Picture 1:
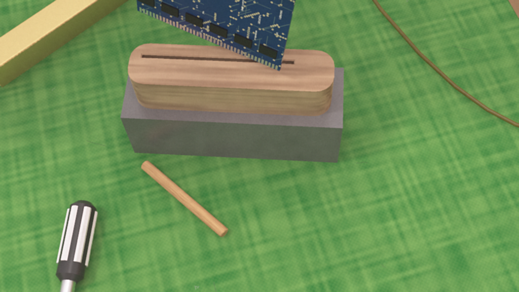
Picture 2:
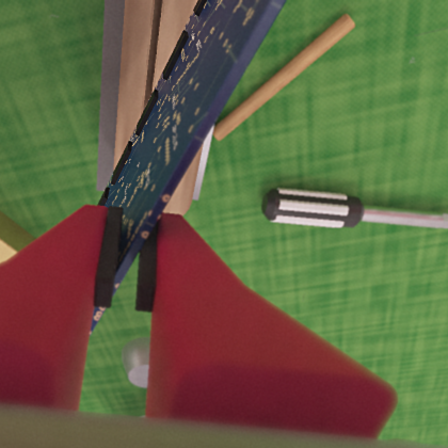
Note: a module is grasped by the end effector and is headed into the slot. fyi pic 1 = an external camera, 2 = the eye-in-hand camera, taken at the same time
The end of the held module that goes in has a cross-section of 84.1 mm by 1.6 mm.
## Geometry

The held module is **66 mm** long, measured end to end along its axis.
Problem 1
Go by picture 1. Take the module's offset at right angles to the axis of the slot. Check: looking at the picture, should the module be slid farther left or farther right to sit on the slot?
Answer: Farther right
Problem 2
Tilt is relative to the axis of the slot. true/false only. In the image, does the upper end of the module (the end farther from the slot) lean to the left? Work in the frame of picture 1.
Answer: false
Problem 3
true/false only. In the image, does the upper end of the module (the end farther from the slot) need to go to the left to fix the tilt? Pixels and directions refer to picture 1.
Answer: true
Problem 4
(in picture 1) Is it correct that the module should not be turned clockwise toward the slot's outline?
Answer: Yes
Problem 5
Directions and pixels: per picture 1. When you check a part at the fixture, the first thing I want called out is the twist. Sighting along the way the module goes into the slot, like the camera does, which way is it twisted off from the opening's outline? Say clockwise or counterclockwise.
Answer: clockwise
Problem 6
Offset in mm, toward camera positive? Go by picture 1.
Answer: -2.2 mm
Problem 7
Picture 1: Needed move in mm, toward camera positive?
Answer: 2.2 mm
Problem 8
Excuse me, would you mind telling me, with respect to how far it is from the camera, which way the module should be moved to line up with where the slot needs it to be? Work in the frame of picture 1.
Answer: Nearer the camera
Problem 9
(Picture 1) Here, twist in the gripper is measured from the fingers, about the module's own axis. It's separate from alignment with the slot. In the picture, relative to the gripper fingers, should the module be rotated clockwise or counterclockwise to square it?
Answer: It should be rotated counterclockwise.
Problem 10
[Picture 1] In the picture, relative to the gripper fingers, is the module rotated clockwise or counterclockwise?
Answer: It's rotated clockwise.
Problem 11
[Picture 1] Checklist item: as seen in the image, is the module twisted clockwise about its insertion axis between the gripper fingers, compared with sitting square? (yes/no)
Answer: Yes
